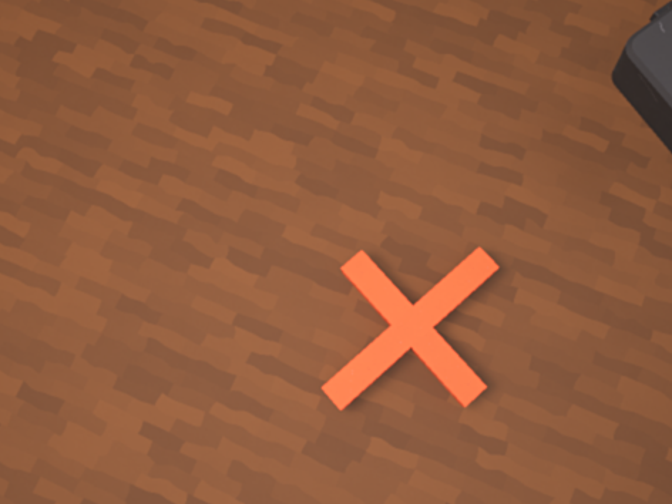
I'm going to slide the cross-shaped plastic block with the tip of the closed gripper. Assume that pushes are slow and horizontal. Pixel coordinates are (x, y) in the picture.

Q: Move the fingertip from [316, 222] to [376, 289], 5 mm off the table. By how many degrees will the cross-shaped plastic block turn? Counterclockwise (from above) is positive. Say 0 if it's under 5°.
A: 0
